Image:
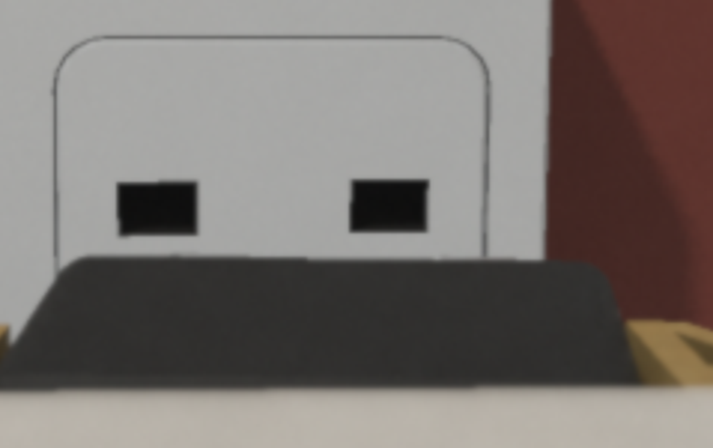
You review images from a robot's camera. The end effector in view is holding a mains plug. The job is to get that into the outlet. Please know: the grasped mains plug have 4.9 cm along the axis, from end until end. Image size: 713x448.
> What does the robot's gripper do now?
Tilt the mains plug's rear end 6° right, pivoting on its tip. Move the mains plug 5 mm left and 1 mm down in the image. Then push it straight in.
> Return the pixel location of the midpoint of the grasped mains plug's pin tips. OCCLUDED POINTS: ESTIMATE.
(344, 276)
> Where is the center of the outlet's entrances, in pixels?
(274, 207)
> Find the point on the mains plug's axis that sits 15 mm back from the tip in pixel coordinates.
(336, 330)
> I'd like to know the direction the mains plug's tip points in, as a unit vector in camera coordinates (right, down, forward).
[-0.04, -0.15, 0.99]
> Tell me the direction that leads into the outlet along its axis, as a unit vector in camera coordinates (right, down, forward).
[-0.15, -0.15, 0.98]
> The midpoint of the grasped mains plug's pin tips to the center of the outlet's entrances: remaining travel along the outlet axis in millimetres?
Can't tell exactly from nearly end-on: roughly 25 to 46 mm. A look from the side would help.
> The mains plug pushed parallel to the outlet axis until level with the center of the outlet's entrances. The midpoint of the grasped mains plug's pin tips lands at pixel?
(325, 198)
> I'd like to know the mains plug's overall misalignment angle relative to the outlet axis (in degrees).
6
